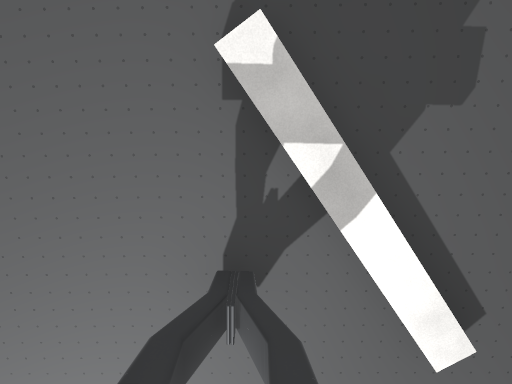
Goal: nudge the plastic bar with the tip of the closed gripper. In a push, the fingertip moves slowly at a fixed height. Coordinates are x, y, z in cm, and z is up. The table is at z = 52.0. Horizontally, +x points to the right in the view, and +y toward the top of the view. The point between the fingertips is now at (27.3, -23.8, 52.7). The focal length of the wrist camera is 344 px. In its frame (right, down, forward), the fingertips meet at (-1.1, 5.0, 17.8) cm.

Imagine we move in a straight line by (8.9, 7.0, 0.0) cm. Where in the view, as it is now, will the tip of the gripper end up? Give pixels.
(425, 155)

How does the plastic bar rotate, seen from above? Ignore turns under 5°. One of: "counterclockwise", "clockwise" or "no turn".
clockwise

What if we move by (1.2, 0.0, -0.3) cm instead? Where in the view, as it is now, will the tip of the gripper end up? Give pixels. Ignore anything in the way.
(258, 285)

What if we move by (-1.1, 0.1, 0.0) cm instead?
(214, 285)

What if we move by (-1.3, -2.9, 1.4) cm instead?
(208, 355)

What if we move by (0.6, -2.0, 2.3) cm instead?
(245, 352)
